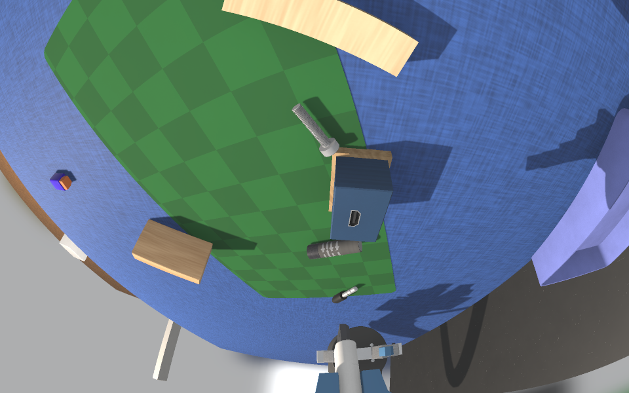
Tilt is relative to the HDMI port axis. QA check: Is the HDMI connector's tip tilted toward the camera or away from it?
The tip is tilted 17° away from the camera.

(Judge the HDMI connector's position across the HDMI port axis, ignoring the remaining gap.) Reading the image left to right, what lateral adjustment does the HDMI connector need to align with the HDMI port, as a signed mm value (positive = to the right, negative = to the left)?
+4.4 mm

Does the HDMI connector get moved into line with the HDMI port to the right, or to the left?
right

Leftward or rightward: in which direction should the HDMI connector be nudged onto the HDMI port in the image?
Rightward

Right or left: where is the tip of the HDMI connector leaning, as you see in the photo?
left

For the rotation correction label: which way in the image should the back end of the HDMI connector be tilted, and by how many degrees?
Left, 8°

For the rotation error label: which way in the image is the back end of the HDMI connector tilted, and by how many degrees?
Right, 8°
